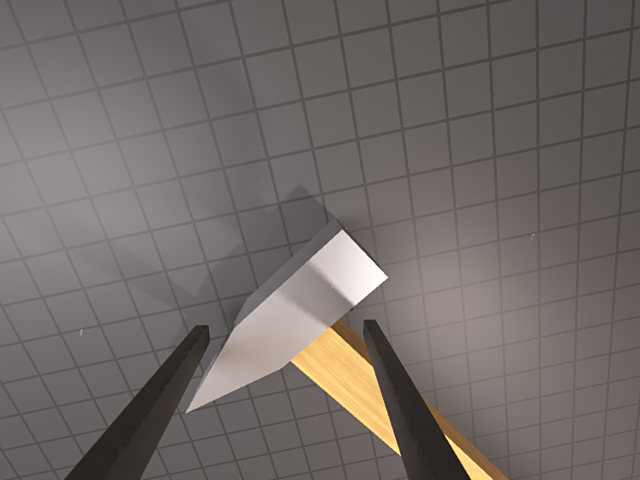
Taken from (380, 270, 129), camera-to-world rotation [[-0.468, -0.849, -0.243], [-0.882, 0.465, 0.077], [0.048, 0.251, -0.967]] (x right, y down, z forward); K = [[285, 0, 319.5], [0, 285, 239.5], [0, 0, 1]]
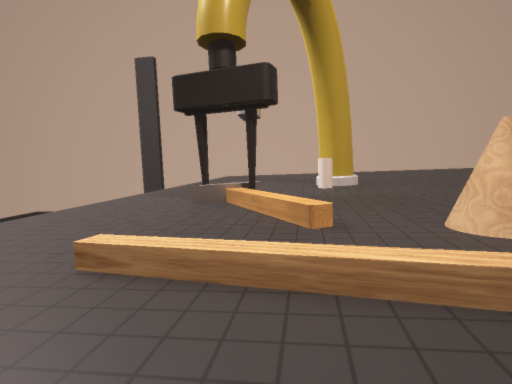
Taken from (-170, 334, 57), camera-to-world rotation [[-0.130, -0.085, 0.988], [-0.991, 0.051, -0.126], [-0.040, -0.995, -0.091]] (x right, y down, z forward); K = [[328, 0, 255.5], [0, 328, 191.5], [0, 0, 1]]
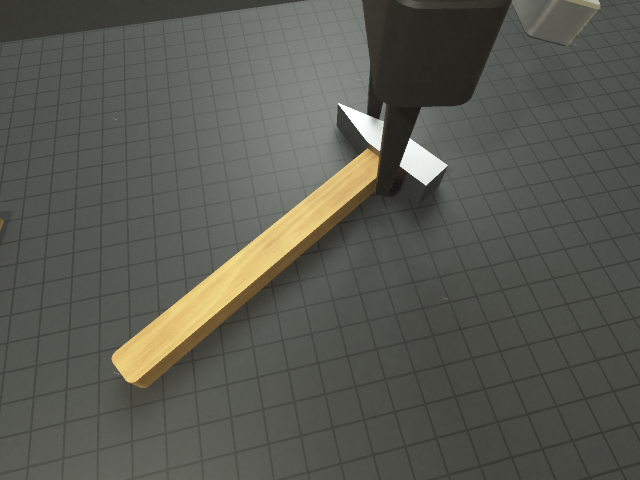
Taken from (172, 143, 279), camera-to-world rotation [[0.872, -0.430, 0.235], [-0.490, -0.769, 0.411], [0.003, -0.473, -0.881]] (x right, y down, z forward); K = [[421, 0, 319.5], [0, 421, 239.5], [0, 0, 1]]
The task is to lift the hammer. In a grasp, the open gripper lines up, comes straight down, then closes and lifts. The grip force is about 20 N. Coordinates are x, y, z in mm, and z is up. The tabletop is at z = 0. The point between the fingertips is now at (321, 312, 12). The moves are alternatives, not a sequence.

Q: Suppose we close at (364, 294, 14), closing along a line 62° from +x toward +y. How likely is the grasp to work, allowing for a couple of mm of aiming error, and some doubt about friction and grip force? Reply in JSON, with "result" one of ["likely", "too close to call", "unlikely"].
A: {"result": "unlikely"}

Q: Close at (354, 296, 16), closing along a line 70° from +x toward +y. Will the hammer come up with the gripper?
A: No.

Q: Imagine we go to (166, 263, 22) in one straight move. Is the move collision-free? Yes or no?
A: No
